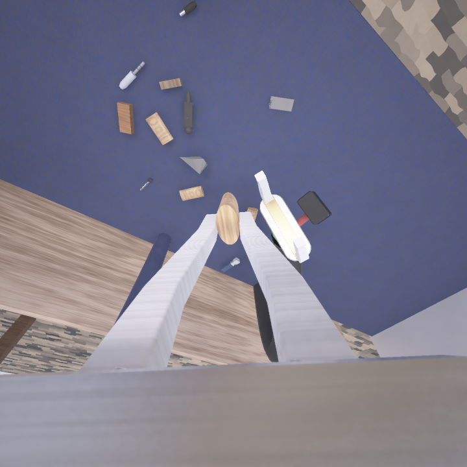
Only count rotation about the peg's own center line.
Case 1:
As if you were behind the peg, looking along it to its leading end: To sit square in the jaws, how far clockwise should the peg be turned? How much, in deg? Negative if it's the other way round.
4.8

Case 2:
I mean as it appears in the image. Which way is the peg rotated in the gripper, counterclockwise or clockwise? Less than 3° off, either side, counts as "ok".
counterclockwise

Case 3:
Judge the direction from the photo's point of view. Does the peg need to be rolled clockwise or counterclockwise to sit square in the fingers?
clockwise

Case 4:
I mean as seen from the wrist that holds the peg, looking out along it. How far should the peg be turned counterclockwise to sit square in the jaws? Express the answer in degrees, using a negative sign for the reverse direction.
-4.8
